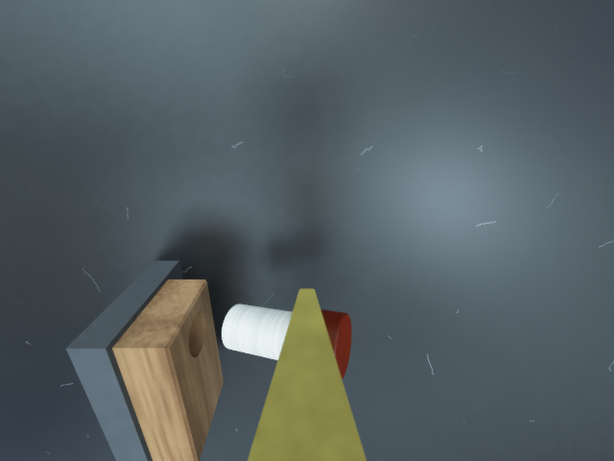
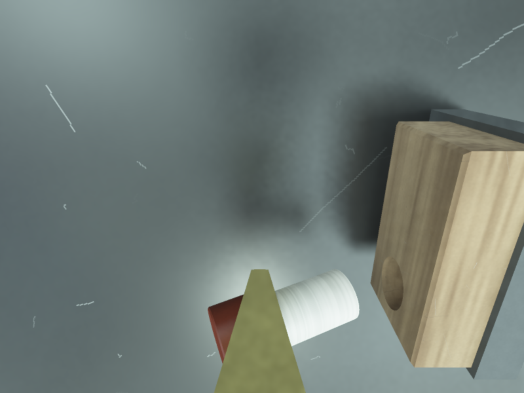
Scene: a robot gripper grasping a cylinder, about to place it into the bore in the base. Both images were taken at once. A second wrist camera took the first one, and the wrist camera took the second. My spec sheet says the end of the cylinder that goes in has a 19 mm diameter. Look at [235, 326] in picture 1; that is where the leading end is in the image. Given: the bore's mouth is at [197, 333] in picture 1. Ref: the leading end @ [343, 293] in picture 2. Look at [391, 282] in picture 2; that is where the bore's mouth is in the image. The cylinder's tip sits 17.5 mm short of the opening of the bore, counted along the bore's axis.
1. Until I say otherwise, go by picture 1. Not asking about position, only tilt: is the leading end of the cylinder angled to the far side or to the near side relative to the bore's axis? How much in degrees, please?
Far side, 21°
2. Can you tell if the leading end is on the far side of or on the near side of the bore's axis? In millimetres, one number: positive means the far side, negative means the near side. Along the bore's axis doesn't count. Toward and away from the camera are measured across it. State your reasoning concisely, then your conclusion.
Picture 1: leading end at [235, 326], bore at [197, 333]
Picture 2: leading end at [343, 293], bore at [391, 282]
Let g be the gap along the axis, d the offset away from picture 1's camera, and s the offset downward in picture 1
s ≈ -3.2 mm
In picture 1 it looks 15.3 mm out along the axis: 0.94 g + 0.34 d = 15.3
In picture 2 it looks 3.9 mm across the axis (down is positive): -0.98 d - 0.18 s = 3.9
Solving: g = 17.5 mm, d = -3.4 mm
Answer: -3.4
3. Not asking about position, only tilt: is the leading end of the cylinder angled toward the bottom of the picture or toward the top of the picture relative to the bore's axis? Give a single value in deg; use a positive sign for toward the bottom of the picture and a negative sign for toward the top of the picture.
-9
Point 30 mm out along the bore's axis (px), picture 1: [265, 333]
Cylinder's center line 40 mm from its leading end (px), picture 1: [321, 342]
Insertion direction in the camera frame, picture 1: [-1.00, 0.00, 0.00]
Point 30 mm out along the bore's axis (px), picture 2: [310, 282]
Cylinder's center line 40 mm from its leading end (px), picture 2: [242, 333]
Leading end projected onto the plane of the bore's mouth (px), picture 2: [389, 293]
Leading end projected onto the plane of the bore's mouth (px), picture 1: [196, 326]
